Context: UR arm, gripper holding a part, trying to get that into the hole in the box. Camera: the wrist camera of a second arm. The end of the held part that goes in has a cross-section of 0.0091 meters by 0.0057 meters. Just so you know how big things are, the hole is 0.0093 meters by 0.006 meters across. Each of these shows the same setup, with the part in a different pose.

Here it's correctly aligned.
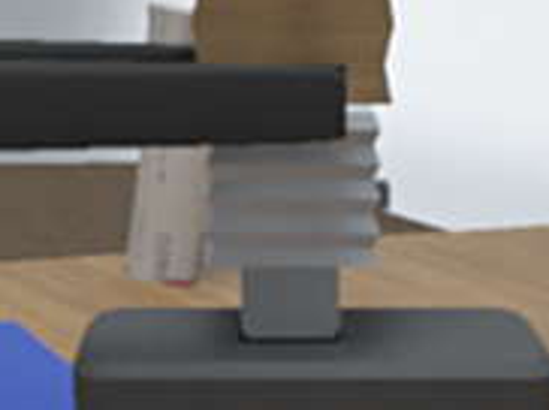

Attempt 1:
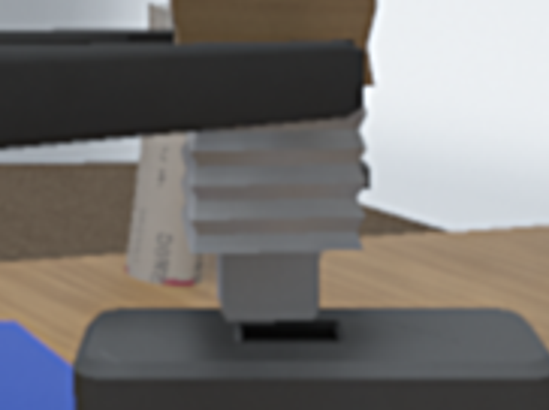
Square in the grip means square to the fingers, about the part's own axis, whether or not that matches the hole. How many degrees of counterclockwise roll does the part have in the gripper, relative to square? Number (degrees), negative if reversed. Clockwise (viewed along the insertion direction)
-17
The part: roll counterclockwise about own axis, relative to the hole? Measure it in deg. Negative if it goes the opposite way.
6
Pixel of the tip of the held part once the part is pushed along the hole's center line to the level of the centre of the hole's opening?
[266, 333]
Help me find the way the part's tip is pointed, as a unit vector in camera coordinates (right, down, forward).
[-0.01, 0.97, 0.26]
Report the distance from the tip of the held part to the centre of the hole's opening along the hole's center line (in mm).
2.2 mm

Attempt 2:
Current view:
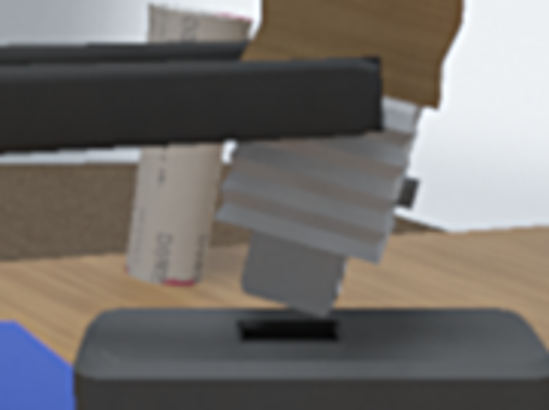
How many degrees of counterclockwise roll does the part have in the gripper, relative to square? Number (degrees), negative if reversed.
2
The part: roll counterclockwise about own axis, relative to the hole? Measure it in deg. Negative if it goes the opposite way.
-12
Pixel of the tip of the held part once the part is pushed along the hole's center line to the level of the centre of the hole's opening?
[288, 325]
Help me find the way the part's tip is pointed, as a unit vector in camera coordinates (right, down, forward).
[-0.22, 0.92, 0.31]
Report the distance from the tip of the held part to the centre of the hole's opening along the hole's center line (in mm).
2.9 mm

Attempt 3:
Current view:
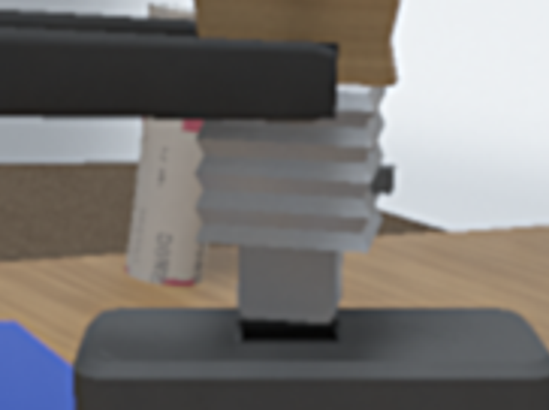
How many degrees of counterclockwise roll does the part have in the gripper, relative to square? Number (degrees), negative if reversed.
-1
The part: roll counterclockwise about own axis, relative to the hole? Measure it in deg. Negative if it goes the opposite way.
-11
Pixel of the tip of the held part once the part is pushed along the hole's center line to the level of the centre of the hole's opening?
[289, 336]
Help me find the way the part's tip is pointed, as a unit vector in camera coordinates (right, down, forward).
[-0.02, 0.98, 0.21]
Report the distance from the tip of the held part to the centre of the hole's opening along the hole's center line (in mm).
2.4 mm

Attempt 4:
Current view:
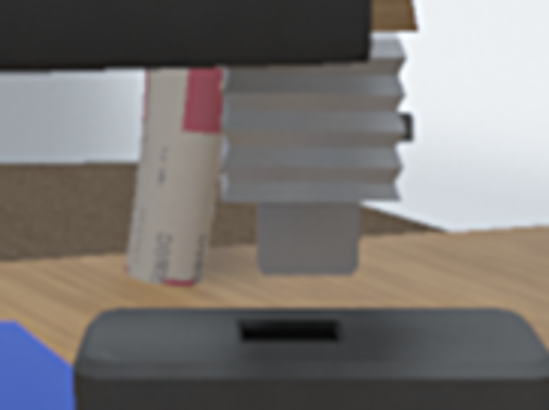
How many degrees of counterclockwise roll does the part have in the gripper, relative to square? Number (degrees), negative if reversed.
0
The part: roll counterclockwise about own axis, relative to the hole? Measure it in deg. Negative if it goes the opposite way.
0
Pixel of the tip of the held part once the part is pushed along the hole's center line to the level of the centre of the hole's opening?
[305, 344]
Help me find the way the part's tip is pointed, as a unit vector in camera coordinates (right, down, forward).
[-0.01, 0.97, 0.25]
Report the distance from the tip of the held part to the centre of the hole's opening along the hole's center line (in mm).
7.4 mm

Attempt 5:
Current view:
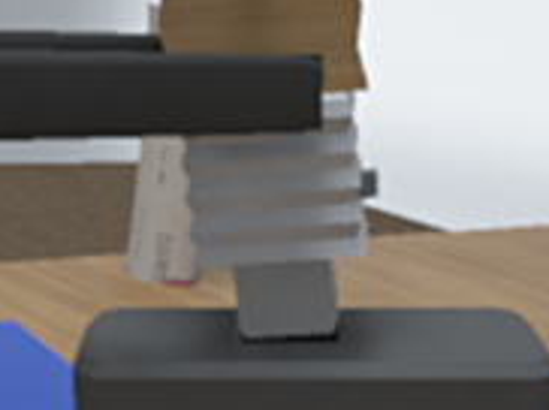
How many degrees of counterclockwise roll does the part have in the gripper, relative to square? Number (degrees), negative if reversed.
-6
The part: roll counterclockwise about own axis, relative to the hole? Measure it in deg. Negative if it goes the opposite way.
-6
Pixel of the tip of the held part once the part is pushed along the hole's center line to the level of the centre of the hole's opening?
[290, 336]
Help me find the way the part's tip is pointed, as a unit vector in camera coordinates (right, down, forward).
[0.10, 0.98, 0.18]
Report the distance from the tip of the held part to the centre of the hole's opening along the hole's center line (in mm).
0.9 mm

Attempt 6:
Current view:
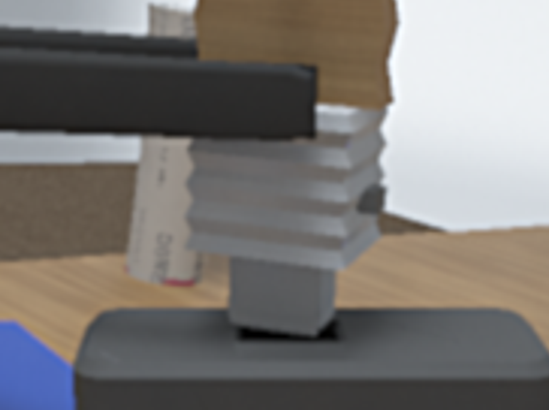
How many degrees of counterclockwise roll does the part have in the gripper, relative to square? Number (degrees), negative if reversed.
0
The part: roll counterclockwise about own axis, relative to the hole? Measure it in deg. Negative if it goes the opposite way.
-20
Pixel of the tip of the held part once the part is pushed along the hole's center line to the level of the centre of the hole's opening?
[281, 325]
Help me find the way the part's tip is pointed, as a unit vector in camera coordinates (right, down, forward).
[-0.04, 0.97, 0.23]
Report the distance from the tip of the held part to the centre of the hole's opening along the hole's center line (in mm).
0.3 mm
